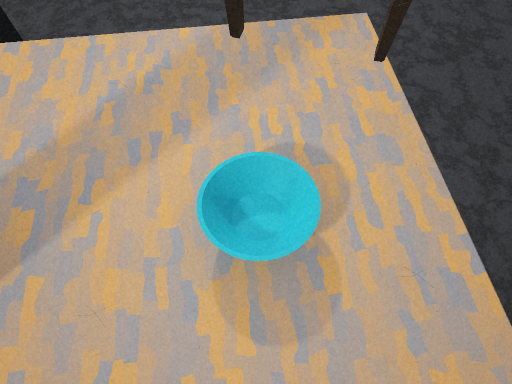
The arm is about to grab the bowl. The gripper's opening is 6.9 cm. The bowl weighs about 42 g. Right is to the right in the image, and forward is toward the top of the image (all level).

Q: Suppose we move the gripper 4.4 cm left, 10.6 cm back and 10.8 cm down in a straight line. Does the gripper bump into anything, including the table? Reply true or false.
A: false
